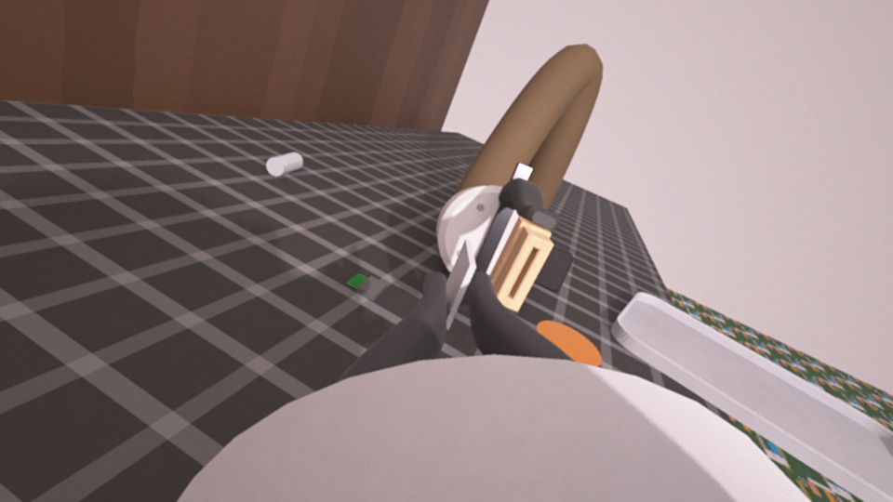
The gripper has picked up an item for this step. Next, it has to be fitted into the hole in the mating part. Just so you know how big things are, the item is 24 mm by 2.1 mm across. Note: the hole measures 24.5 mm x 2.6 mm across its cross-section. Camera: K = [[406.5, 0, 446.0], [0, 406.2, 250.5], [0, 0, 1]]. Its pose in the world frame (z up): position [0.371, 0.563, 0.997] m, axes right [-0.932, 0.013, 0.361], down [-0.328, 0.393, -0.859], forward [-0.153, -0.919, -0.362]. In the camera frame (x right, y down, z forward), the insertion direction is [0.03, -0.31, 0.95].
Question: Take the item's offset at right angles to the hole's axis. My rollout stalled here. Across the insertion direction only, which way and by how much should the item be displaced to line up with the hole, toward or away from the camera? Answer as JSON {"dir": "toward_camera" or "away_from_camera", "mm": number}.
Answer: {"dir": "away_from_camera", "mm": 12.1}
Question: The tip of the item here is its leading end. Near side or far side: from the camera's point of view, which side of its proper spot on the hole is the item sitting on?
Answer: Near side
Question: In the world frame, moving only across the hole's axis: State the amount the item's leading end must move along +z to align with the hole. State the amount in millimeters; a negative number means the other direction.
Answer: 4.7
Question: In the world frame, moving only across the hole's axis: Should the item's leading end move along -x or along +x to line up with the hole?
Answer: -x
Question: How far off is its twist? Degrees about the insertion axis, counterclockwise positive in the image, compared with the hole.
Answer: +2
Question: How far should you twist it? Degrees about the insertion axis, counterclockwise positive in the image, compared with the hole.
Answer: -2
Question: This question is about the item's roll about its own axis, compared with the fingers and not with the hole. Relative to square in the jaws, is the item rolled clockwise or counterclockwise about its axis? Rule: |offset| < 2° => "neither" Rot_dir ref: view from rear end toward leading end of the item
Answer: Clockwise
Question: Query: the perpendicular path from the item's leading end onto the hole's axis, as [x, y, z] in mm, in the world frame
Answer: [-28.1, 1.6, 4.7]
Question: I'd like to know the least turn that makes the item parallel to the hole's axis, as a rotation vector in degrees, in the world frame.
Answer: [-1, 0, -1]
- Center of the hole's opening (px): [522, 274]
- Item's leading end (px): [456, 265]
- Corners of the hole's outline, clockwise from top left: [533, 247], [539, 250], [512, 300], [507, 297]
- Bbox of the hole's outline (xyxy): [507, 247, 539, 300]
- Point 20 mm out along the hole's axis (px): [531, 294]
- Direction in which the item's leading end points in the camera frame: [0.00, -0.30, 0.96]
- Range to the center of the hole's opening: 17.4 cm
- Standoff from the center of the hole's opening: 6.5 mm
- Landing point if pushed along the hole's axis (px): [456, 260]
